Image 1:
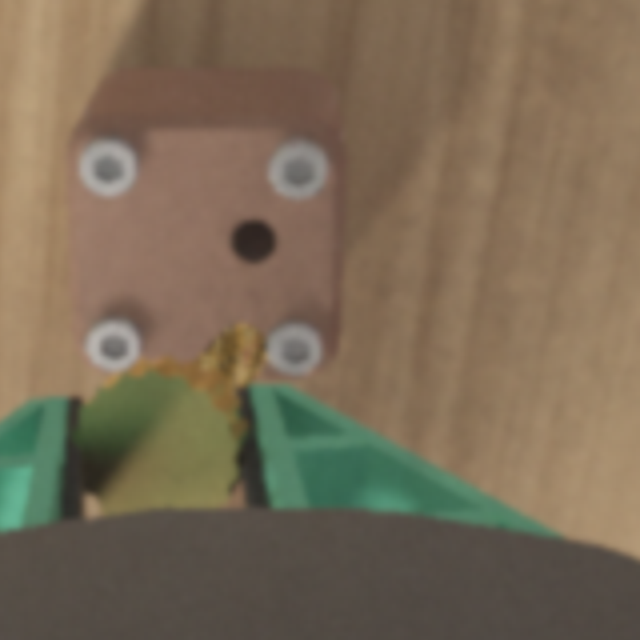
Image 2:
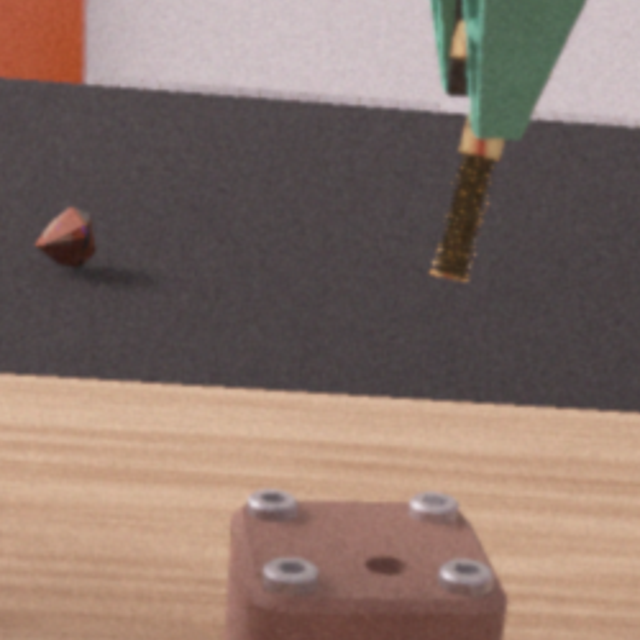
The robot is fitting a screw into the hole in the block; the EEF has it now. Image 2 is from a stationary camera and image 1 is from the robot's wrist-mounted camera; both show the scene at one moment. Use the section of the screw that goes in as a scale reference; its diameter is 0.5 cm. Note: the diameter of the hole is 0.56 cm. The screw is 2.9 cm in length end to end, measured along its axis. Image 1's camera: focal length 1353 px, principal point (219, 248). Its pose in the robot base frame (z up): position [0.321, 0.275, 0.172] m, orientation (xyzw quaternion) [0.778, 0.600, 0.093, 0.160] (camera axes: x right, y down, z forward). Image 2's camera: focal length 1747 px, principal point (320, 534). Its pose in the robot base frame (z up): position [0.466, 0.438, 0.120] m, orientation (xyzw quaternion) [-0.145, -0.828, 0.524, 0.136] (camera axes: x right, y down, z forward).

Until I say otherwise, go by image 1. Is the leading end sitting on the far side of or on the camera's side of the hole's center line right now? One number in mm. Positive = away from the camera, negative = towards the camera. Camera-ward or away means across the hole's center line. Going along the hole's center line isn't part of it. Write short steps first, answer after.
Image 1: leading end at (242, 349), hole at (253, 241)
Image 2: leading end at (449, 277), hole at (386, 565)
Let g be the gap along the axis, d the offset away from image 1's camera, and s the offset to the right in image 1
s ≈ -0.3 mm
In image 1 it looks 9.7 mm out along the axis: 0.36 g + 0.93 d = 9.7
In image 2 it looks 35.0 mm out along the axis: 0.9 g - 0.06 d - 0.42 s = 35.0
Solving: g = 38.5 mm, d = -4.5 mm
Answer: -4.5
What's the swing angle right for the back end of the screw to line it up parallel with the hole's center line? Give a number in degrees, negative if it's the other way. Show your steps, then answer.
Leading end at (242, 349)
20 mm back along its center line: (186, 416)
If it were straight, that would be at (234, 463)
The difference has a component of 51.2 px left
At about 13.29 px/mm, that's 51.2 / 13.29 = 3.9 mm
Its back end leans asin(3.9 / 20) = 11° that way, so its leading end points right
Answer: +11
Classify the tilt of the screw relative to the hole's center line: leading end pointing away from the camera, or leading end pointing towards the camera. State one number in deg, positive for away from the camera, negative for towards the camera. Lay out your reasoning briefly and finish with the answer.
Leading end at (242, 349)
20 mm back along its center line: (186, 416)
If it were straight, that would be at (234, 463)
The difference has a component of 39.1 px towards the camera
At about 11.71 px/mm, that's 39.1 / 11.71 = 3.3 mm
Its back end leans asin(3.3 / 20) = 9° that way, so its leading end points away from the camera
Answer: +9
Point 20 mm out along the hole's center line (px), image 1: (248, 310)
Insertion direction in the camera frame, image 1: [0.05, -0.36, 0.93]
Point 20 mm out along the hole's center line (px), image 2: (400, 419)
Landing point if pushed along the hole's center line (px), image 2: (418, 565)
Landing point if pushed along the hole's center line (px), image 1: (252, 207)
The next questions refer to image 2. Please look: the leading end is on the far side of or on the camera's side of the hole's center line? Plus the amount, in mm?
Far side, 1.0 mm
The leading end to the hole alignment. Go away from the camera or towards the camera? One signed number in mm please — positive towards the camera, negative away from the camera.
+1.0
